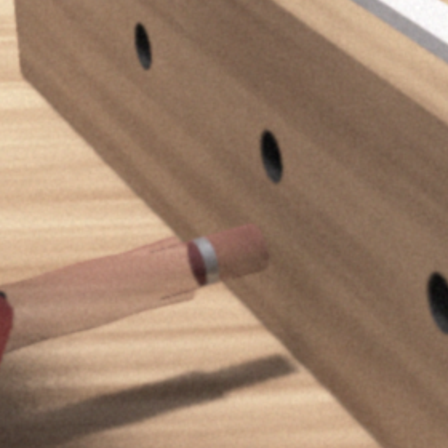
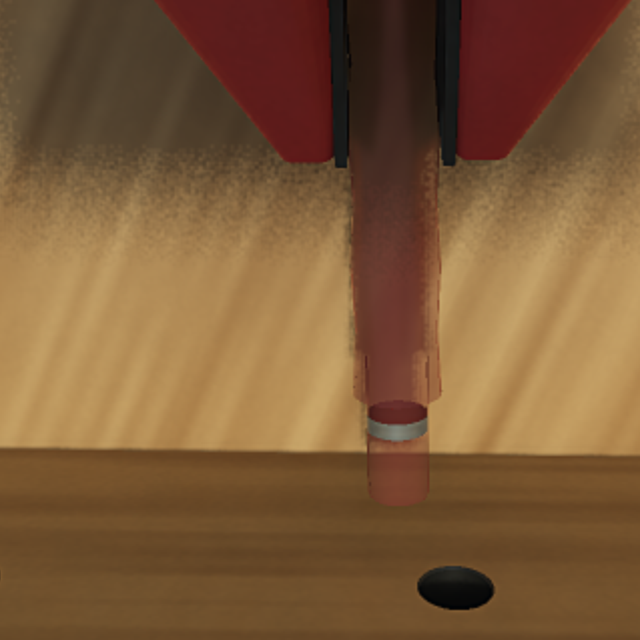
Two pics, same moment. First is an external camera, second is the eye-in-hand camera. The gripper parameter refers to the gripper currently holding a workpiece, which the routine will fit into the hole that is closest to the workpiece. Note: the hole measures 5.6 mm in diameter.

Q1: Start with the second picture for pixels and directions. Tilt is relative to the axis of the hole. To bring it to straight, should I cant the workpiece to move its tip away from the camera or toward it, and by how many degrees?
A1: Tip away from the camera, 2°

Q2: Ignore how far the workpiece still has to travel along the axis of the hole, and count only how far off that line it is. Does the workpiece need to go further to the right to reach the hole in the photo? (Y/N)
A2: Y

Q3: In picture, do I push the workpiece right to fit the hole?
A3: Yes

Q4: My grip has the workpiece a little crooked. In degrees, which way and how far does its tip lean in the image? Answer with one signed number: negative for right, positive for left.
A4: -2°

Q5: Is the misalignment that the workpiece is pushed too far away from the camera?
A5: Yes

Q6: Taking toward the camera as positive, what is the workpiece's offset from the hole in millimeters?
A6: -8 mm

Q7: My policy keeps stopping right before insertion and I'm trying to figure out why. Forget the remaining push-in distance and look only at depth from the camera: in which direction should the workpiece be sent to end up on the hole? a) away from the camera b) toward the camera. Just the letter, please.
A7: b
